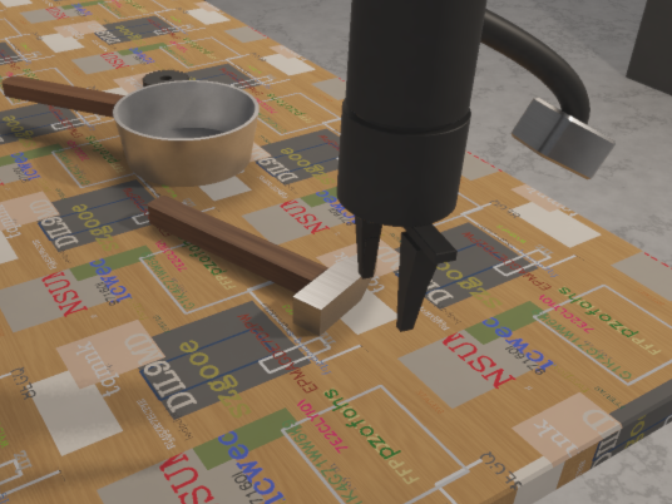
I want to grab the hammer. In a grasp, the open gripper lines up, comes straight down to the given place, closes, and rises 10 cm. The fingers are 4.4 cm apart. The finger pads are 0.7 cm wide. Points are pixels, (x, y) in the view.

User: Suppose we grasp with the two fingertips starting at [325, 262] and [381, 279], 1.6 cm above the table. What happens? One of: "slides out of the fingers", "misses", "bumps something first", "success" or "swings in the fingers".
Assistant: success
